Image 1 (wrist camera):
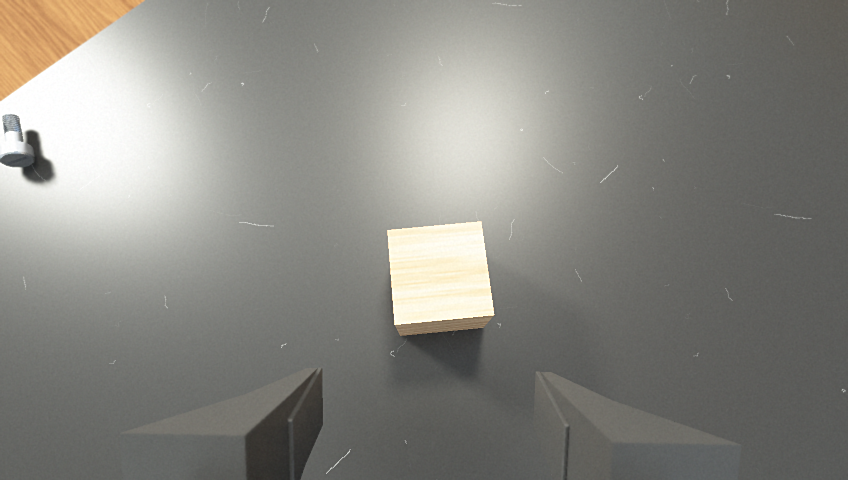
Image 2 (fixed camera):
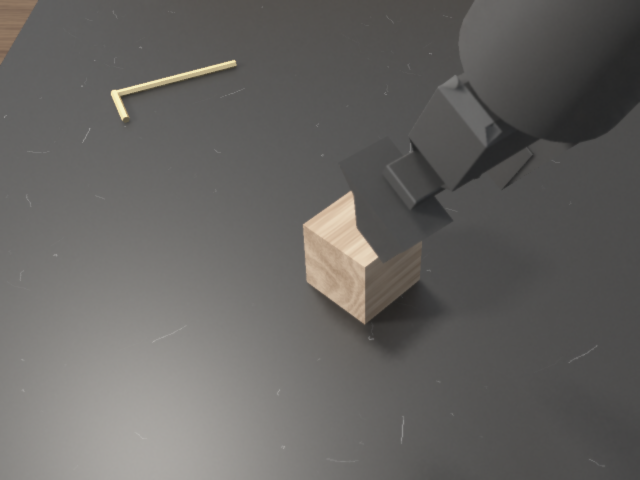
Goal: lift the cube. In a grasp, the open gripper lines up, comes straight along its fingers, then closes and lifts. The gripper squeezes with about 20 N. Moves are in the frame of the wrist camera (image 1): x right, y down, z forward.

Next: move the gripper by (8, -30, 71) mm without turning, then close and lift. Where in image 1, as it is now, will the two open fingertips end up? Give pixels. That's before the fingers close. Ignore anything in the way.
(375, 276) and (515, 278)

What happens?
It's held firmly, and lifts cleanly.

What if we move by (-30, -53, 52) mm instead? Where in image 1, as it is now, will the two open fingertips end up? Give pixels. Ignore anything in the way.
(274, 221) and (429, 223)

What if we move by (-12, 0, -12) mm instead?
(268, 410) and (499, 415)

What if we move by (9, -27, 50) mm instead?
(371, 288) and (527, 290)

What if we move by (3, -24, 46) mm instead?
(355, 295) and (514, 297)

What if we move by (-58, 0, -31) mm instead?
(41, 439) and (310, 444)

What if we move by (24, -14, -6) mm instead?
(402, 352) and (623, 355)
